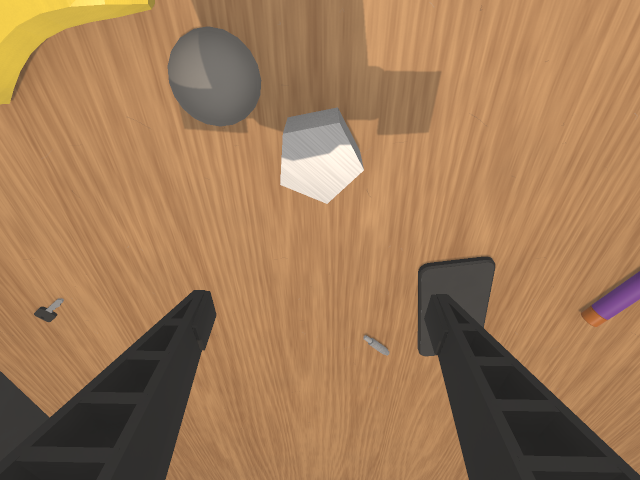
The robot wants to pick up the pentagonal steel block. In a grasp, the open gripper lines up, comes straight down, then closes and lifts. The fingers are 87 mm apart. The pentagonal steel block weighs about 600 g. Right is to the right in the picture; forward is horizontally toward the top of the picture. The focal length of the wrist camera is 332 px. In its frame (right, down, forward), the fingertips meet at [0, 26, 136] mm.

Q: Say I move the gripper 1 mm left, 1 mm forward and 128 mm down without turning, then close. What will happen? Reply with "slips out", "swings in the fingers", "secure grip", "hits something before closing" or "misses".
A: secure grip
